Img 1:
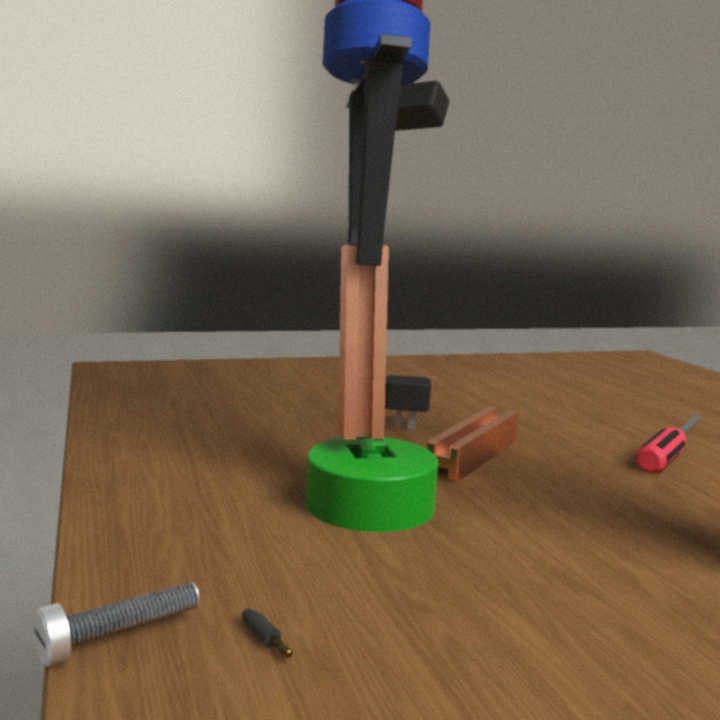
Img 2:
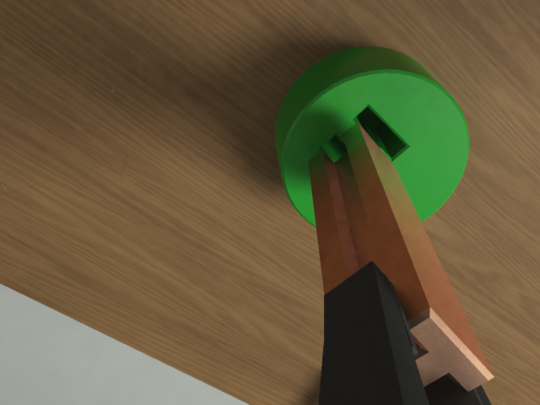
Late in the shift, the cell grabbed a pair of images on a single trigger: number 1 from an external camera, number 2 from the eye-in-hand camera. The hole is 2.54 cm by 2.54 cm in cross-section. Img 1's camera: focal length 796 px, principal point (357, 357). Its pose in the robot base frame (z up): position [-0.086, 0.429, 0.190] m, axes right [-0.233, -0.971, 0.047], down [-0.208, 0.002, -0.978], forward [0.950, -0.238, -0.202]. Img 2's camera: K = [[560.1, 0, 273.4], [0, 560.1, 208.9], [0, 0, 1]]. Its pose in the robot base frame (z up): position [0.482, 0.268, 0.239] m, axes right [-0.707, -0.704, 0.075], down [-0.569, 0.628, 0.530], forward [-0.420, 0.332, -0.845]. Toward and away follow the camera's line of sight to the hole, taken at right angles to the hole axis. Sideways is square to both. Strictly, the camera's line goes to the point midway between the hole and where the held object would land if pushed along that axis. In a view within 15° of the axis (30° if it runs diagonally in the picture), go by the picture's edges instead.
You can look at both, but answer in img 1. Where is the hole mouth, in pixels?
(371, 450)

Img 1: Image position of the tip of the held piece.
(360, 437)

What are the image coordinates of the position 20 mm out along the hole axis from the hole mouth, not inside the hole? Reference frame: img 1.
(372, 419)

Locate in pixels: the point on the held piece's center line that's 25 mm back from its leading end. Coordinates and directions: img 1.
(361, 397)

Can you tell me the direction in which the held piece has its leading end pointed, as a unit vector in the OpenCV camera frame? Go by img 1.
[-0.02, 1.00, 0.09]

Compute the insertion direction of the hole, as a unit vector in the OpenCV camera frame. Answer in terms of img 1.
[-0.05, 0.98, 0.20]

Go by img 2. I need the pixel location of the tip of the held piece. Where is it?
(351, 162)

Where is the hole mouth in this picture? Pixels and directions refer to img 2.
(364, 148)

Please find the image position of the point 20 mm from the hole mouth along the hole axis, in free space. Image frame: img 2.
(375, 170)

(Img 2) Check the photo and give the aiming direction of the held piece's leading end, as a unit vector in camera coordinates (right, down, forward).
[0.01, -0.46, 0.89]

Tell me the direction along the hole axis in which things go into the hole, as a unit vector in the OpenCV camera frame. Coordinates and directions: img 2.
[-0.07, -0.53, 0.84]

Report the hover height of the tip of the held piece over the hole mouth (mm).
7.9

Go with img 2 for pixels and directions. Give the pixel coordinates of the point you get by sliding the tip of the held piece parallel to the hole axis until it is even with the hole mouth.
(347, 153)

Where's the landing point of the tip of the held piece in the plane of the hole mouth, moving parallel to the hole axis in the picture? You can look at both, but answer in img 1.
(359, 449)

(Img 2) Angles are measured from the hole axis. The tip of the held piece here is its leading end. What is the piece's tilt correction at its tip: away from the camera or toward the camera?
The tip needs 6° toward the camera.

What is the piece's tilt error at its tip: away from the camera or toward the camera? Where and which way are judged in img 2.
The tip is off by 6° away from the camera.

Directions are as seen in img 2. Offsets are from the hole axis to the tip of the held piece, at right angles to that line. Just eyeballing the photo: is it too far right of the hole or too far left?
It's too far left.

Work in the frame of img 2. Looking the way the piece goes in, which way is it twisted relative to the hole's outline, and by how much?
Clockwise, 4°

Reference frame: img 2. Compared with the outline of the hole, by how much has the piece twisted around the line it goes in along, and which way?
Clockwise, 4°.

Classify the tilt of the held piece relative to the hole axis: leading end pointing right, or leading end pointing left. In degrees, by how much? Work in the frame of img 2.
2 deg right

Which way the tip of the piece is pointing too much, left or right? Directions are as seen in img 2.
It points too much to the right.

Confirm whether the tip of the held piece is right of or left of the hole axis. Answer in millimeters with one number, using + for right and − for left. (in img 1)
-7.1

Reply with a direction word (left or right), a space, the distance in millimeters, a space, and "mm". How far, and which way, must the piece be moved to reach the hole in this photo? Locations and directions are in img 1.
right 7.1 mm
